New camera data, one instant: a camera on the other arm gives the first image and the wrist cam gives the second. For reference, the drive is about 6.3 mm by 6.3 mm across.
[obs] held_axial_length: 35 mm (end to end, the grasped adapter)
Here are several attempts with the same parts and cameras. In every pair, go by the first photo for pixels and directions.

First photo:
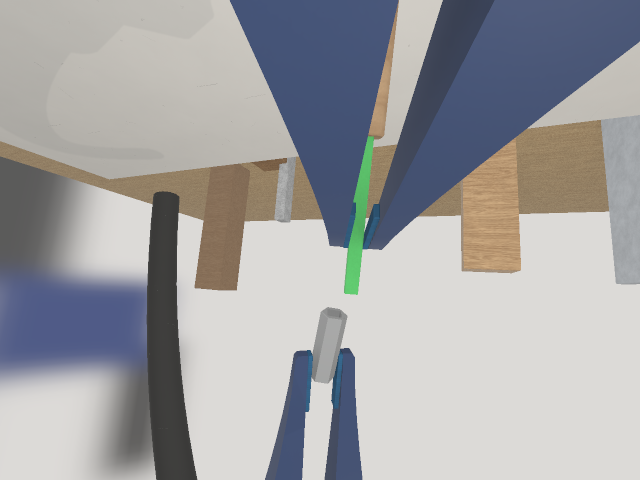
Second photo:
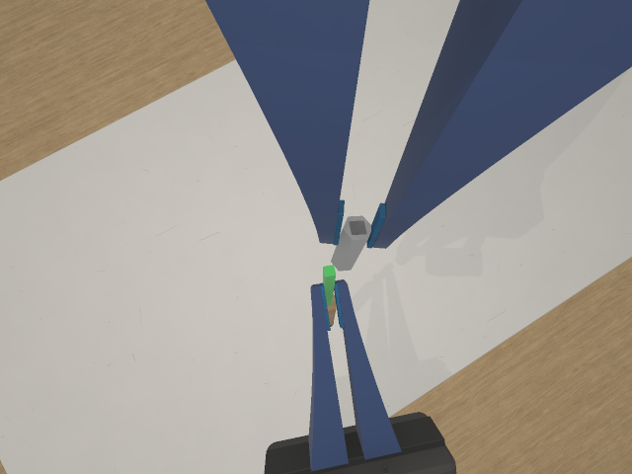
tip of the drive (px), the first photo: [350, 291]
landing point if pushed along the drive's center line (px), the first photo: [336, 290]

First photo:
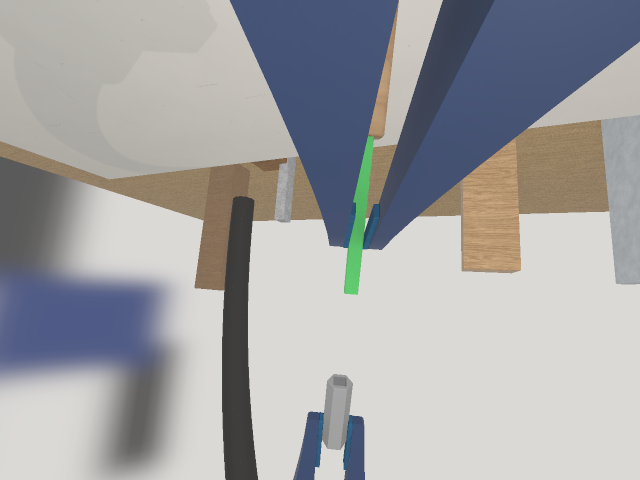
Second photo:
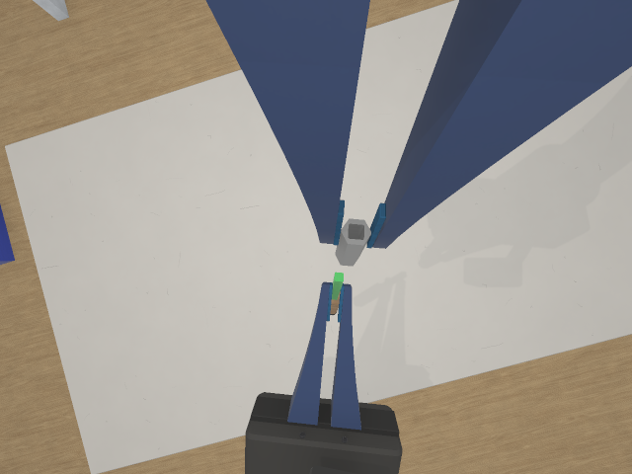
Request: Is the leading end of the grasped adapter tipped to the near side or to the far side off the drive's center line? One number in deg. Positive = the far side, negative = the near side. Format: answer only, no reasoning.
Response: 2
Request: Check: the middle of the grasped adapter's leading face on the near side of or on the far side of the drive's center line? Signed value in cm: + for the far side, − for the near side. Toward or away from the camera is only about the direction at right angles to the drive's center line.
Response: -0.10
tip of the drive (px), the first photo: [350, 291]
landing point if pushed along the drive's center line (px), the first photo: [348, 292]

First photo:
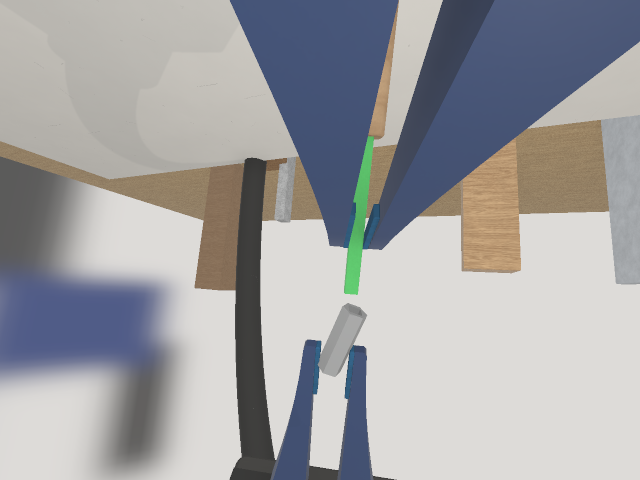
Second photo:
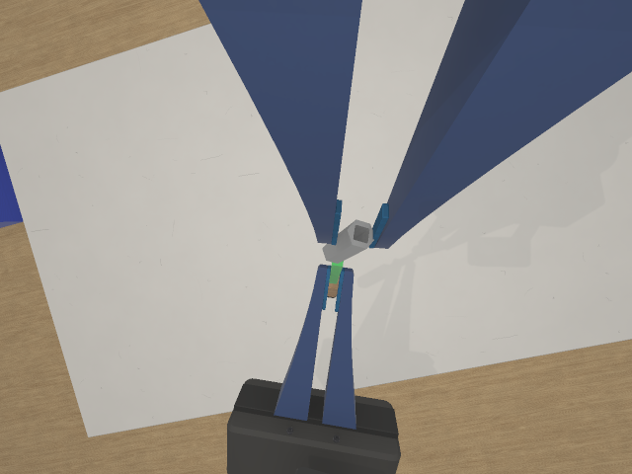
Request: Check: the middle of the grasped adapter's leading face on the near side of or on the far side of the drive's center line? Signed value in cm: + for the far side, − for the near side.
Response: 0.21
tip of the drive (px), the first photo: [350, 291]
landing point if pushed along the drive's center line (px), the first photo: [357, 290]

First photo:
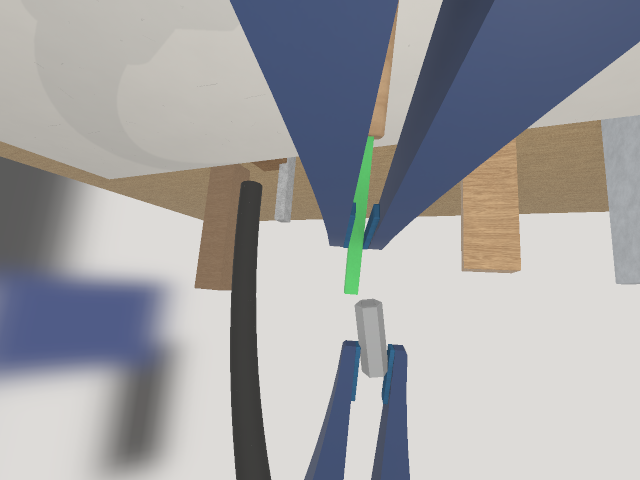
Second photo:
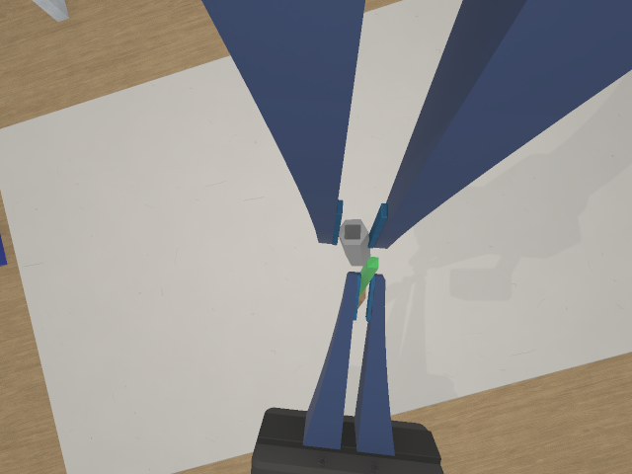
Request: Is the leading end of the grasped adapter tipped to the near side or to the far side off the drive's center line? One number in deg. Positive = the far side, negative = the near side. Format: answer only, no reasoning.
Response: 3
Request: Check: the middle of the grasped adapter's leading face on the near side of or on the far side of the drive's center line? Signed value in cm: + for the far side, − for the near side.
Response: 0.20
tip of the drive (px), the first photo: [350, 291]
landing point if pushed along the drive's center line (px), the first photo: [369, 292]

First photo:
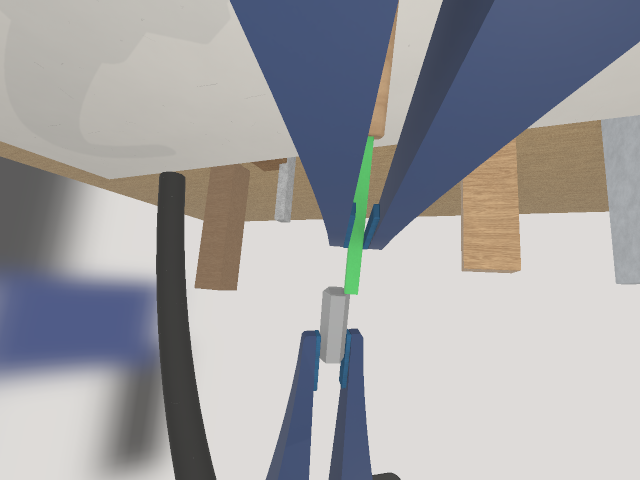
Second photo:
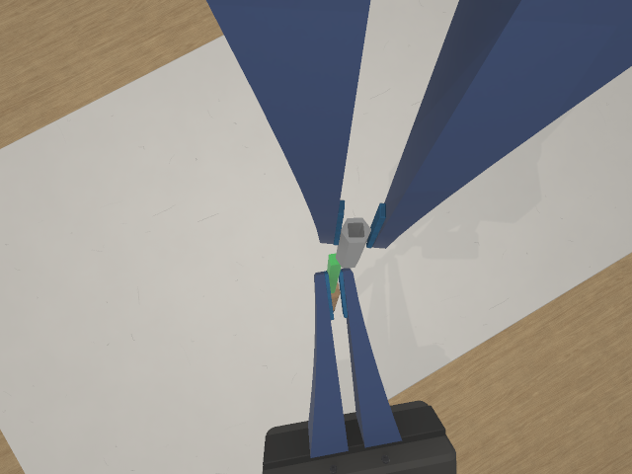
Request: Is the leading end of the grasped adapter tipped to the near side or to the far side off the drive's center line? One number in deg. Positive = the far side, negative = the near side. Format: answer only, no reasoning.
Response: 0
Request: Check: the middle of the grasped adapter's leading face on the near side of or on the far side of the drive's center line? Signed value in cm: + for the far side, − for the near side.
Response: -0.08
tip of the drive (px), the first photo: [350, 291]
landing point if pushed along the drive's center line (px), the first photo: [336, 290]

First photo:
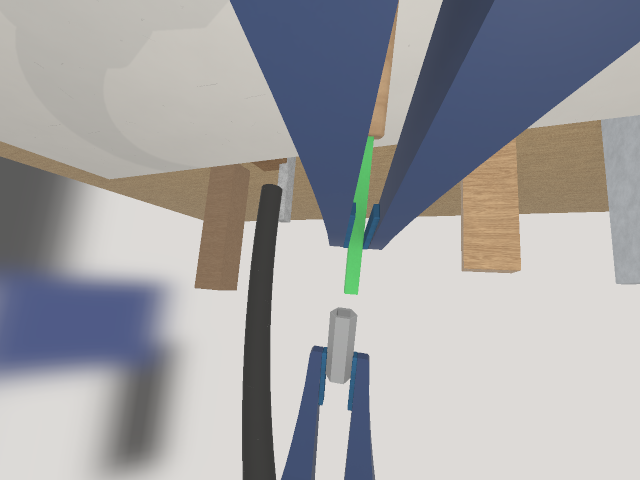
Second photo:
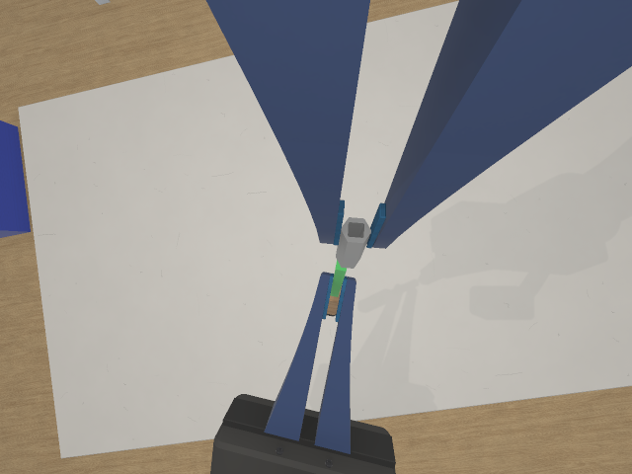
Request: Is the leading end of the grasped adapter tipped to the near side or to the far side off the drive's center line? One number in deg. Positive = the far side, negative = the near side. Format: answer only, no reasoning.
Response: 0
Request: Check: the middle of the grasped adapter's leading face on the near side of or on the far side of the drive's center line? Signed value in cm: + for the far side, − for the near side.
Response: 0.05
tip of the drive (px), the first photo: [350, 291]
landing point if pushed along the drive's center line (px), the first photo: [345, 290]
